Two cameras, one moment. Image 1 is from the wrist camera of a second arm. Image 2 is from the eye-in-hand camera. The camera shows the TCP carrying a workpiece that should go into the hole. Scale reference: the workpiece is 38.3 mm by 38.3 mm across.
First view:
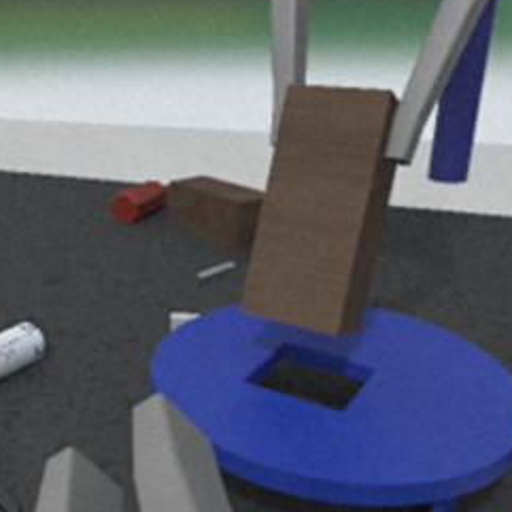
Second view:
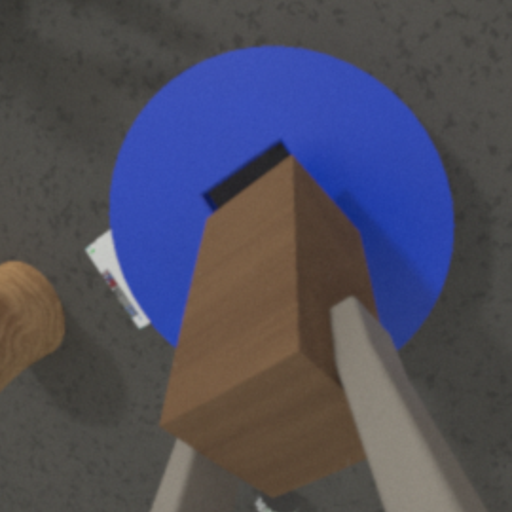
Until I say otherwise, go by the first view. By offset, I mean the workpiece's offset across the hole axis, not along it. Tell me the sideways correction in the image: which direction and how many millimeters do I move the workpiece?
Right, 5.3 mm
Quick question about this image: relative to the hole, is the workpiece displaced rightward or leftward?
It's displaced leftward.
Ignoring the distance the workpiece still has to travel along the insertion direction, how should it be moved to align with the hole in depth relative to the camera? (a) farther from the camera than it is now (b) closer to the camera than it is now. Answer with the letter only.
b
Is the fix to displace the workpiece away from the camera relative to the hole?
No
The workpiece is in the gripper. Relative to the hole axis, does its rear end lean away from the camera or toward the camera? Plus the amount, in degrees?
19° away
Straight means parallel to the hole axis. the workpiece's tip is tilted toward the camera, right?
yes
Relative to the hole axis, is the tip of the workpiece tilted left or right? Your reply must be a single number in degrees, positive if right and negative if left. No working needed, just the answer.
-7
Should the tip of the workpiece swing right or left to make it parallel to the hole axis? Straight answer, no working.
Right
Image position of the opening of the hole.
(310, 373)
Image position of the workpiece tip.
(301, 321)
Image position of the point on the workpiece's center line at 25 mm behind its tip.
(314, 261)
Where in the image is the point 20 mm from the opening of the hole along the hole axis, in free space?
(314, 327)
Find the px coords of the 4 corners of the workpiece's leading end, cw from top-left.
(239, 311), (272, 310), (359, 331), (336, 336)
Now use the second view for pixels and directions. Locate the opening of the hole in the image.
(267, 211)
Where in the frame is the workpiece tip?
(283, 225)
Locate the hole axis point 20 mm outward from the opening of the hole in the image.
(254, 223)
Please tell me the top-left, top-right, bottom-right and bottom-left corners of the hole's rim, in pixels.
(201, 196), (280, 140), (338, 227), (256, 277)
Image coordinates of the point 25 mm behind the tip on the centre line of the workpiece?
(283, 266)
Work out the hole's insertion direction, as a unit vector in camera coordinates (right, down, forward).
[0.20, -0.24, 0.95]
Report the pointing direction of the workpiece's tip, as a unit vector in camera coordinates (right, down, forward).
[0.00, -0.52, 0.86]
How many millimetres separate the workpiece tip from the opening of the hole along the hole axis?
18.0 mm
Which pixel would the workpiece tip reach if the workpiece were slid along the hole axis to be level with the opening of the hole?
(293, 214)
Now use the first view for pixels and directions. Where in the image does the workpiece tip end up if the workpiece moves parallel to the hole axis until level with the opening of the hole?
(297, 361)
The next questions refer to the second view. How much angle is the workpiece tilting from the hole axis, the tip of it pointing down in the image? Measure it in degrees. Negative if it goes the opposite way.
-17
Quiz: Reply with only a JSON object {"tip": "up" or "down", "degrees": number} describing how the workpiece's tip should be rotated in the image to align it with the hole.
{"tip": "down", "degrees": 17}
